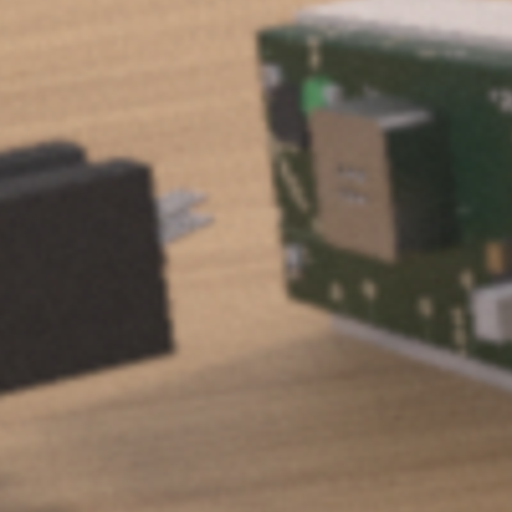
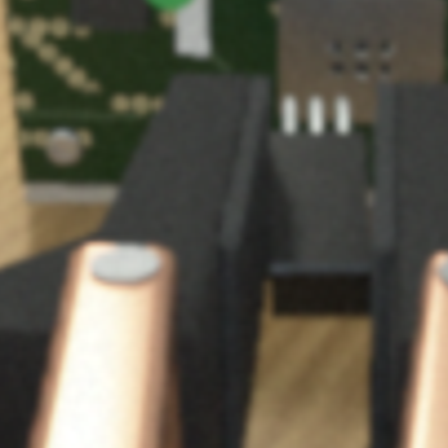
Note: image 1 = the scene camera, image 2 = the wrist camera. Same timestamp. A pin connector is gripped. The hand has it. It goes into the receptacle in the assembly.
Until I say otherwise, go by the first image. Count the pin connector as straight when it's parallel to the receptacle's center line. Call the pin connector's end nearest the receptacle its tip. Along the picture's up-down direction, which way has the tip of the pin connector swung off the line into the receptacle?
Upward

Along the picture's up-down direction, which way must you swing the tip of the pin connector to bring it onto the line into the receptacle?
Downward

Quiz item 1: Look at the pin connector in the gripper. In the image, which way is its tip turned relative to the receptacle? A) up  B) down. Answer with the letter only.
A

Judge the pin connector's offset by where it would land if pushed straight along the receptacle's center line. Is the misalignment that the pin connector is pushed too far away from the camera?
Yes

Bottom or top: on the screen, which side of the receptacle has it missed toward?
top

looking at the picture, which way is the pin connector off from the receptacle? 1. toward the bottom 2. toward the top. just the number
2
